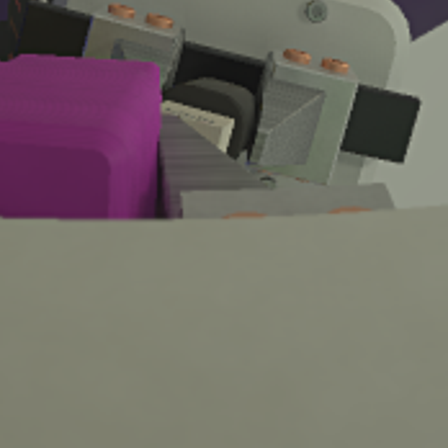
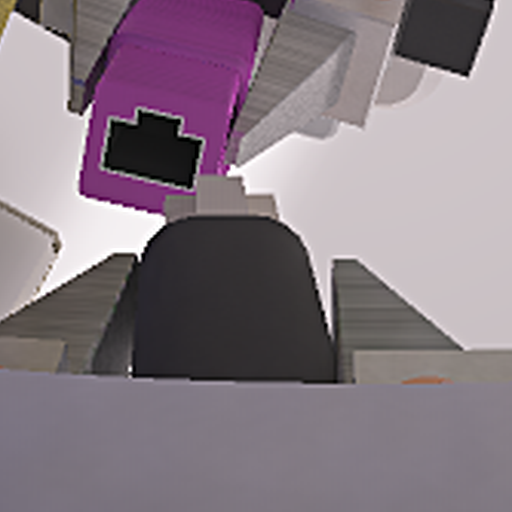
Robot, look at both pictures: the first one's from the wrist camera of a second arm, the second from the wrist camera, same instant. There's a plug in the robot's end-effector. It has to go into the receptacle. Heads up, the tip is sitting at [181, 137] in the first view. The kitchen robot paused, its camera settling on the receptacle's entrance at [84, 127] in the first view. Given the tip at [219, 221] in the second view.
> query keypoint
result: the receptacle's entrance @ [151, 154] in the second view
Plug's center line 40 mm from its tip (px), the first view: [215, 117]
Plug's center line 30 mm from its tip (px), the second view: [231, 351]
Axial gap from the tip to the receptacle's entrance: 28 mm
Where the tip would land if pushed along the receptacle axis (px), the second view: [241, 126]
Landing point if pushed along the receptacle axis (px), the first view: [168, 185]

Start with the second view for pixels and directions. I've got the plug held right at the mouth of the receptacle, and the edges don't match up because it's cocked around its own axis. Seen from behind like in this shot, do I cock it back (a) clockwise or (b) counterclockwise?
a

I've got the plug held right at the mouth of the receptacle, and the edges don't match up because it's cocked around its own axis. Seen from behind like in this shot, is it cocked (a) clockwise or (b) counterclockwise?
b

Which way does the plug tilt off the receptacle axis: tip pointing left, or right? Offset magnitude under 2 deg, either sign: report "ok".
Left

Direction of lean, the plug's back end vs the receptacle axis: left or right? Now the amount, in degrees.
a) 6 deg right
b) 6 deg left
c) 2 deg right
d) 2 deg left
a

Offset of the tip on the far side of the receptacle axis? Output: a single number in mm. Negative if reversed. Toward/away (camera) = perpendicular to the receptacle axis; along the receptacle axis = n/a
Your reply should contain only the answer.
-8

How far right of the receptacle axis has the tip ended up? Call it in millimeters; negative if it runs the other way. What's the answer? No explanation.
10

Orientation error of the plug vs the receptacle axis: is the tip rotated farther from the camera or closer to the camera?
Farther

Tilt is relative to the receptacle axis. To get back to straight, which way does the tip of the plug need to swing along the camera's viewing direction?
Toward the camera
